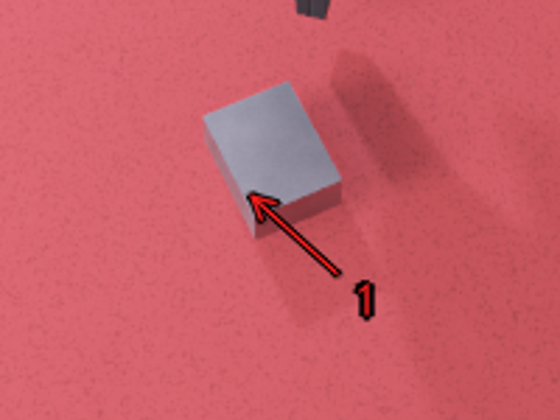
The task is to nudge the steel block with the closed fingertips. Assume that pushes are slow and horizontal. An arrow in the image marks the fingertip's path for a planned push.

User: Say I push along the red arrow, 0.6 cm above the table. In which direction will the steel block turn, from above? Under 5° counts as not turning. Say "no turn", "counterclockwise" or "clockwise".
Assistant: clockwise
